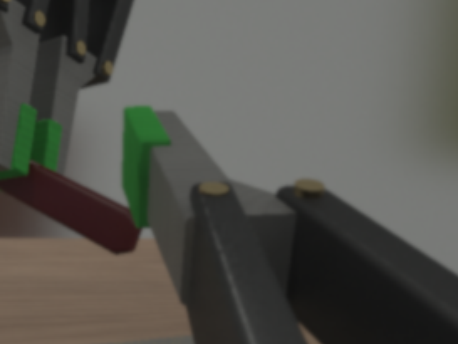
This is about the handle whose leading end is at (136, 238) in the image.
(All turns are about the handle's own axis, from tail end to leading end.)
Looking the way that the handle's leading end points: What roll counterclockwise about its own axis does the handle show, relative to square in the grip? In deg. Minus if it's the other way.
-13
